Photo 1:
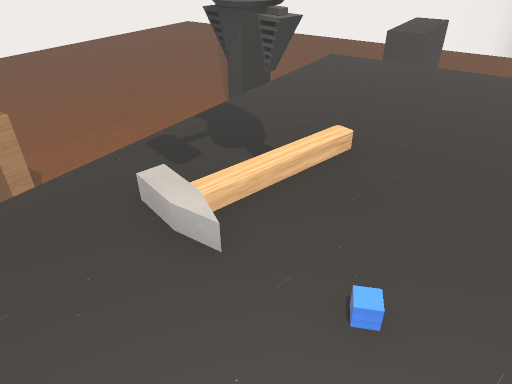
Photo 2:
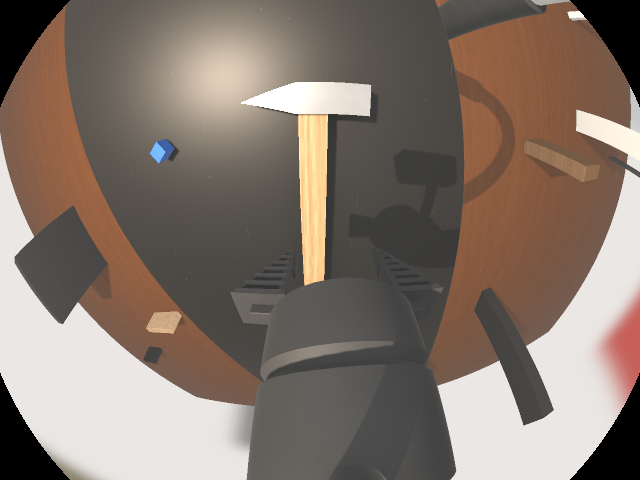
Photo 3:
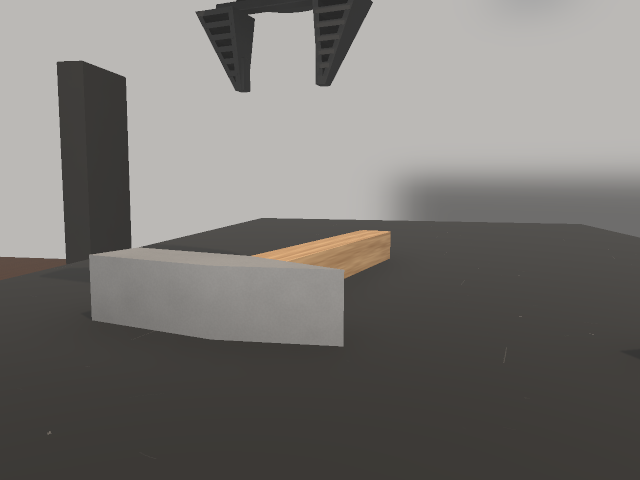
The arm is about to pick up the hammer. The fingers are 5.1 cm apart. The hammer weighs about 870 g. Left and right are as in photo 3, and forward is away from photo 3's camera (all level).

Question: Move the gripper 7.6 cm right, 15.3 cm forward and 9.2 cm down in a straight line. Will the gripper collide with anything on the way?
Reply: No
